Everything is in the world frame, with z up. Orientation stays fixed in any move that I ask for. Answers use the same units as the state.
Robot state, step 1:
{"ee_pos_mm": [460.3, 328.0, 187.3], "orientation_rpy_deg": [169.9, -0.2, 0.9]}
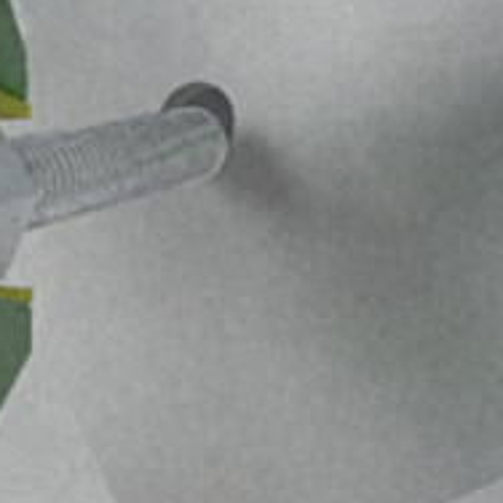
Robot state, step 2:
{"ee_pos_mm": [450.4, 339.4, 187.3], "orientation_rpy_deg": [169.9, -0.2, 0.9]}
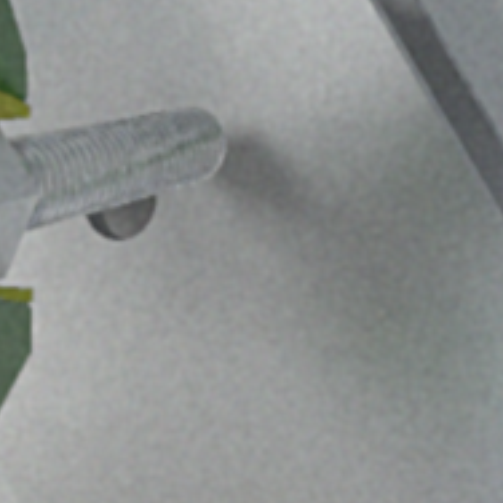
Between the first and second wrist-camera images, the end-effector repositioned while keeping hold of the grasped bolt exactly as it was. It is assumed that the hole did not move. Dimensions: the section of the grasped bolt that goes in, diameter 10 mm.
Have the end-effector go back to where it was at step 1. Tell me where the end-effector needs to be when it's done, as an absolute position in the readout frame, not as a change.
[460.3, 328.0, 187.3]
